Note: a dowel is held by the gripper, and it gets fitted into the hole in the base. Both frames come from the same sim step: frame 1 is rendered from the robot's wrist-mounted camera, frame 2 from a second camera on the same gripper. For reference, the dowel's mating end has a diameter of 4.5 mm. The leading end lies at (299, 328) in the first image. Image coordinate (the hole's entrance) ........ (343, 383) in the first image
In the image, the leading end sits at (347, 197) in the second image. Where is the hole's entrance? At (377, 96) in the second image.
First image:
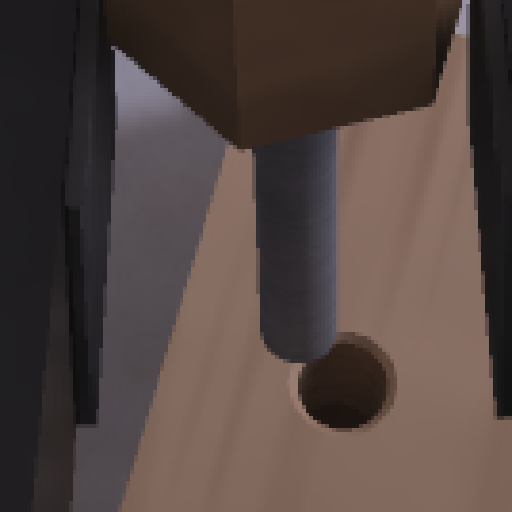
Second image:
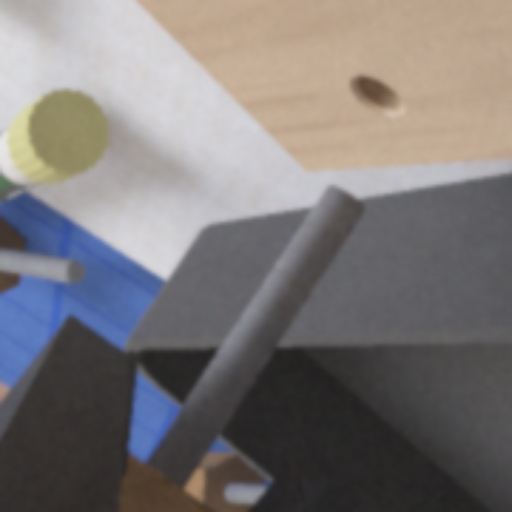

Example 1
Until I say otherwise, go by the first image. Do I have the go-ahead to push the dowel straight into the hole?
Not yet. Tilt the dowel's back end 3° to the right and 11° nearer to the camera, pivoting on its leading end. Shift the dowel 2.8 mm to the right and 0.6 mm further from the camera. Then push it straight in.
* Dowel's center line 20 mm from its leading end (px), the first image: (294, 135)
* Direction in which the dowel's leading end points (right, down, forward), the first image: [0.00, 0.61, 0.79]
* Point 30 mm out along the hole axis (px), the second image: (225, 333)
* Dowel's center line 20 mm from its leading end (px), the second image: (236, 365)
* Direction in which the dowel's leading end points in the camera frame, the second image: [0.55, -0.81, 0.21]
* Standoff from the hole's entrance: 11.1 mm
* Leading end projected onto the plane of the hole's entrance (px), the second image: (400, 113)
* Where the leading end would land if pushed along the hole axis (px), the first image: (294, 388)
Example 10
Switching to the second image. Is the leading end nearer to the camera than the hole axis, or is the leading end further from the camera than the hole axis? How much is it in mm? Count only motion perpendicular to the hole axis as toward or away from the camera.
0.4 mm further
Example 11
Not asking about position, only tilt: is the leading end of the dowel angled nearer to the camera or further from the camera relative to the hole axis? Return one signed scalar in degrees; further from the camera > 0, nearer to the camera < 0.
-12
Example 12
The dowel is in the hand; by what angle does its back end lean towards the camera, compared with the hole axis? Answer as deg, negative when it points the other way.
-12
